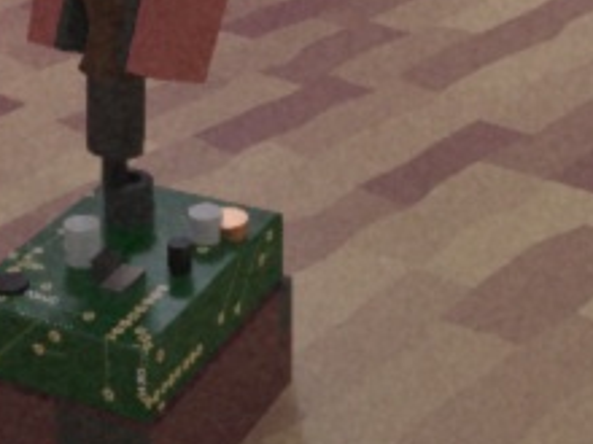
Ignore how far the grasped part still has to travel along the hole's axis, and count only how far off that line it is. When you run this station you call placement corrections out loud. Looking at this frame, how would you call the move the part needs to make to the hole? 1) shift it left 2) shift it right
2

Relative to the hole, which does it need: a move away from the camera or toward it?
away

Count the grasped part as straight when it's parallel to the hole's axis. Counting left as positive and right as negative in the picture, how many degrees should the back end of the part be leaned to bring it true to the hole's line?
3°

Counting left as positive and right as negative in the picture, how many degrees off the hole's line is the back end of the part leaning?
-3°

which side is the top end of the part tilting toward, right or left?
right
